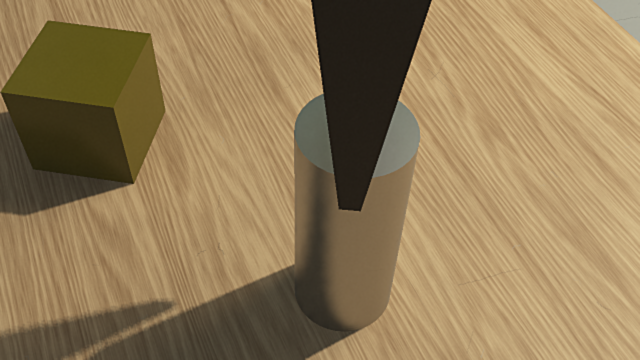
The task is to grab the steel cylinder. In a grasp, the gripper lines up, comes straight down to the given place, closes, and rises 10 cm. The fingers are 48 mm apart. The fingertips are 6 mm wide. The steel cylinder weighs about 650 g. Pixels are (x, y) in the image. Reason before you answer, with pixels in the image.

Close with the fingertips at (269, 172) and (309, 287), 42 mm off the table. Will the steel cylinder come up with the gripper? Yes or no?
Way in: clear.
The fingers overlap it by 43 mm from their tips.
They meet a corner or a slope.
That's too steep for friction to hold.
Answer: No
